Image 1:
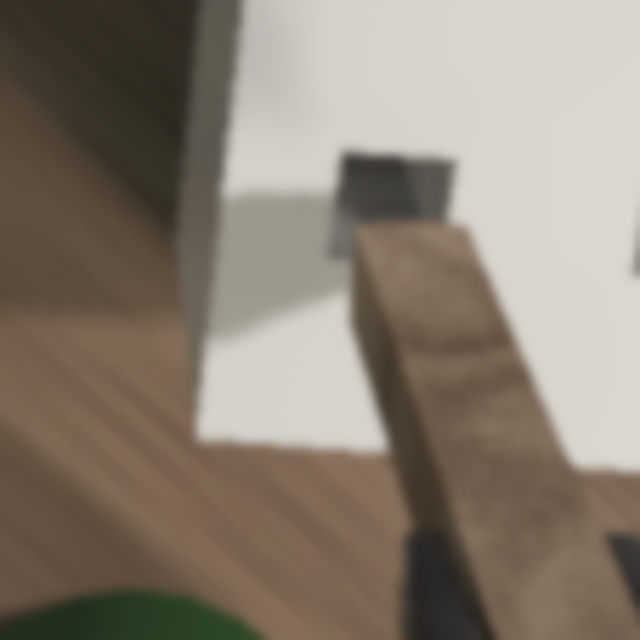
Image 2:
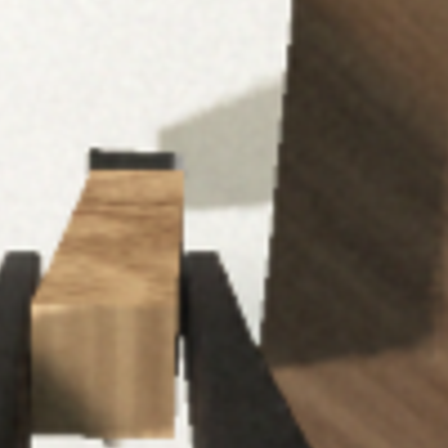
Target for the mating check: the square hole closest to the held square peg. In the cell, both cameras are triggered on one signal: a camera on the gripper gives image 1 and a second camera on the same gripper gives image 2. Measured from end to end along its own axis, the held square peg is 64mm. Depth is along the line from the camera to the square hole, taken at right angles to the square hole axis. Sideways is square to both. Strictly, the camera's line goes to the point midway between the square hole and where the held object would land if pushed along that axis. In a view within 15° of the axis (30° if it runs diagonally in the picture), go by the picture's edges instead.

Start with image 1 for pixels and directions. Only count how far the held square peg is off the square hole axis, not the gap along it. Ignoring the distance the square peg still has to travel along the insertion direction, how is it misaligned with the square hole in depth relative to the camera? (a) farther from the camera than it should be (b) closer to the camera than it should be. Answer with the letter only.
a
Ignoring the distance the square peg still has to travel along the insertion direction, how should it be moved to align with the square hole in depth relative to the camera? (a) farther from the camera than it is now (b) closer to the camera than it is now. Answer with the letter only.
b
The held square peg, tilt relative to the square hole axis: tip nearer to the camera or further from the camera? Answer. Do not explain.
nearer
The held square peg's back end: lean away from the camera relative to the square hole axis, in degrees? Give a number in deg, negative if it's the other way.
9
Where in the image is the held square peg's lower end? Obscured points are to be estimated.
[406, 272]
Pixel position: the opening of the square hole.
[391, 209]
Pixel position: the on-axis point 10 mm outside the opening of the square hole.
[405, 246]
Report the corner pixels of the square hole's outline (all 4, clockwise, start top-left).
[339, 149], [458, 158], [442, 267], [325, 258]
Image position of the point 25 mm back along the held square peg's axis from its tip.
[461, 419]
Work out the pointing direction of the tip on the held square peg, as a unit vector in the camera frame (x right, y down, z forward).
[-0.04, -0.44, 0.90]
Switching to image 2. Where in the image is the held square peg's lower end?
[137, 215]
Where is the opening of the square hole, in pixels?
[134, 197]
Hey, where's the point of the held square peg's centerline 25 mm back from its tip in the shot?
[127, 262]
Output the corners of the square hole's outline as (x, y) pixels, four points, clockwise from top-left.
[88, 148], [186, 154], [179, 244], [82, 238]
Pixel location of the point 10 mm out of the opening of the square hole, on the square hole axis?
[135, 222]
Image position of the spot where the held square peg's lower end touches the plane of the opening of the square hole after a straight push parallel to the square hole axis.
[135, 184]
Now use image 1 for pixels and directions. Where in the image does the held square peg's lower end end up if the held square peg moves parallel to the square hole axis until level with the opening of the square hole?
[389, 224]
